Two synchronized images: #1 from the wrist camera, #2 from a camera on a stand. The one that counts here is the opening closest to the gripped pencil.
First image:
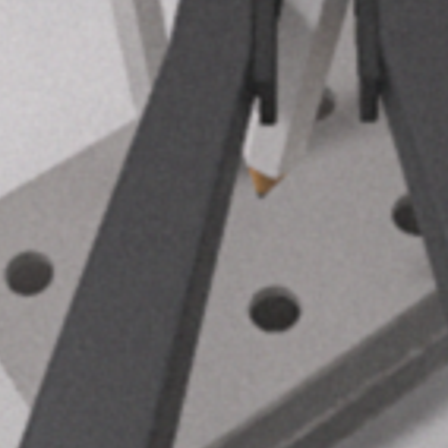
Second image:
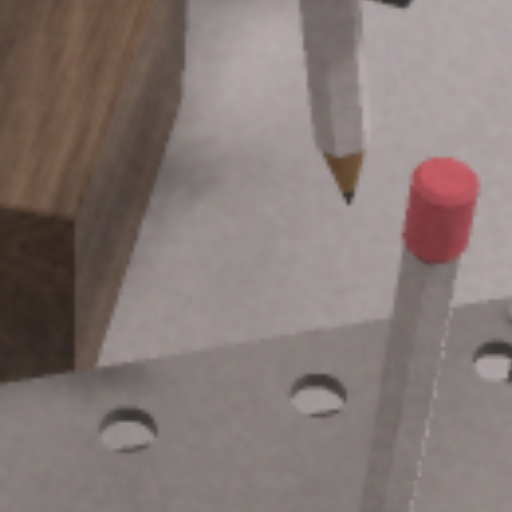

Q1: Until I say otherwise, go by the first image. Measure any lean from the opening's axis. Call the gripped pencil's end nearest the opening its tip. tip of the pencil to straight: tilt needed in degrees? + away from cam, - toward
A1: -2°

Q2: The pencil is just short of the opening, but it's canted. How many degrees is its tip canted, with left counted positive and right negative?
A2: +10°

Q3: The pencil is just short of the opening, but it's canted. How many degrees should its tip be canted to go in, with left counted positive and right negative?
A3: -10°

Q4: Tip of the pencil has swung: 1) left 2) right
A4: 1

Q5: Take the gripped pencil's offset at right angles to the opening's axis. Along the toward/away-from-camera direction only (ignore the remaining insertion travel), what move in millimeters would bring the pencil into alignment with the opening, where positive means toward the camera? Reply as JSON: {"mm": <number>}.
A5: {"mm": -2.7}

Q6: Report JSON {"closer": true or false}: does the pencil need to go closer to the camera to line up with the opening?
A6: {"closer": false}
